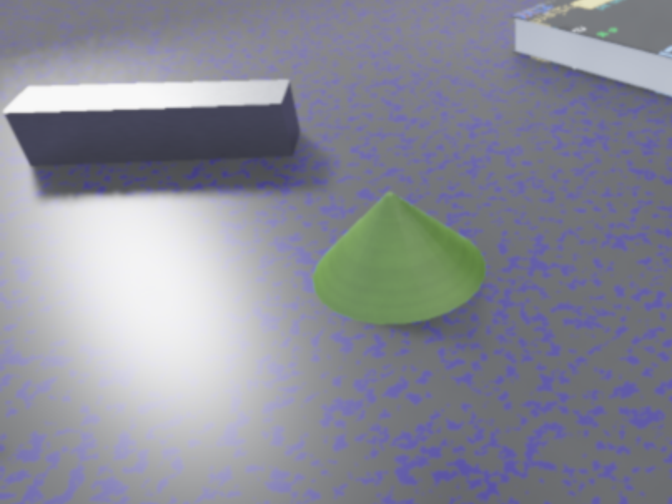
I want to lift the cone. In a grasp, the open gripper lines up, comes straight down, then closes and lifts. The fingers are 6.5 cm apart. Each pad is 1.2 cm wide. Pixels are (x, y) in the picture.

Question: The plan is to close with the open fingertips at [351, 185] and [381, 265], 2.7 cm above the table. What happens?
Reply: It slips out as the fingers close.
